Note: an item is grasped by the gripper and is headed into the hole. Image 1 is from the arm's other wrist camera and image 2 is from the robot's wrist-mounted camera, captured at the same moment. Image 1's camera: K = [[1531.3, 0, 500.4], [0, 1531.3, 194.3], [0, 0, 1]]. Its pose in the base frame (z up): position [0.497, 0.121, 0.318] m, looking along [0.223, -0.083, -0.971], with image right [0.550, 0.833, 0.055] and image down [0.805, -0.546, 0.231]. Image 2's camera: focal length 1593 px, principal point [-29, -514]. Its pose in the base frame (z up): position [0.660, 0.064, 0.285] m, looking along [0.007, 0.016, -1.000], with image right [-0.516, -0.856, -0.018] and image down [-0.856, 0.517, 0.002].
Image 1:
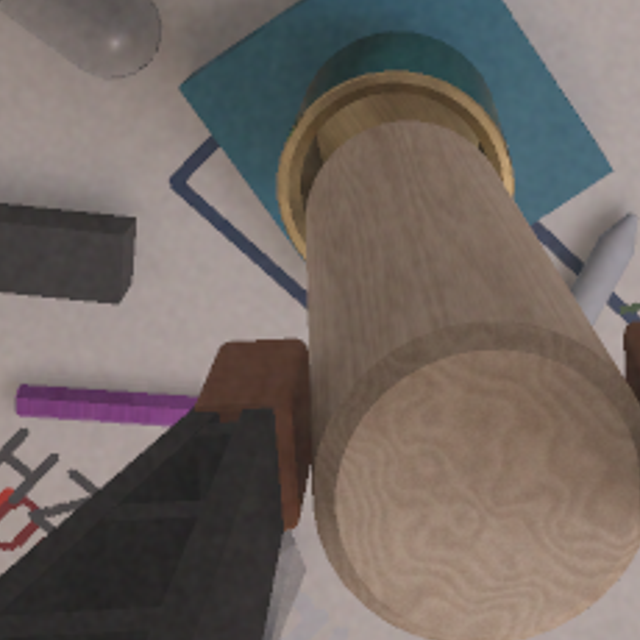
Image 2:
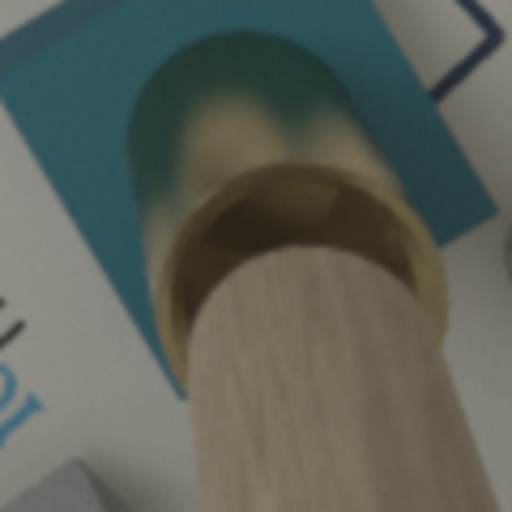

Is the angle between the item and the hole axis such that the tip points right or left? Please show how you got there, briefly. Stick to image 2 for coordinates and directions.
Tip at [312, 363]
20 mm back along its center line: [334, 463]
If it were straight, that would be at [347, 462]
The difference has a component of 13.1 px left
At about 8.92 px/mm, that's 13.1 / 8.92 = 1.5 mm
Its rear end leans asin(1.5 / 20) = 4° that way, so its tip points right
=> Right
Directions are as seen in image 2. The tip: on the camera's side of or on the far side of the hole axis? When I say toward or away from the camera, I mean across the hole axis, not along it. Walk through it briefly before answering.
Image 2: tip at [312, 363], hole at [302, 307]
Image 1: tip at [406, 217], hole at [396, 189]
Let g be the gap along the axis, d the offset away from image 2's camera, and s the offset to the right in image 2
s ≈ -1.3 mm
In image 2 it looks 6.2 mm out along the axis: 0.48 g + 0.88 d = 6.2
In image 1 it looks 4.4 mm out along the axis: 0.23 g - 0.88 d + 0.42 s = 4.4
Solving: g = 15.7 mm, d = -1.5 mm
=> Camera's side
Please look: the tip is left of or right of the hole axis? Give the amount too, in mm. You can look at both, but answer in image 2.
1.3 mm left
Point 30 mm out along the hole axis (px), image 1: [393, 235]
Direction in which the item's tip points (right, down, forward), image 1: [-0.13, -0.22, 0.97]
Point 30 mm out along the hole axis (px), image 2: [352, 441]
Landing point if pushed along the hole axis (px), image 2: [289, 299]
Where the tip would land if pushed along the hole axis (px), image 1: [406, 194]
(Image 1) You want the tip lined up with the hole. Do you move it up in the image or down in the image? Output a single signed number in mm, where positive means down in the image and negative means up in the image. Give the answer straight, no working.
-0.9
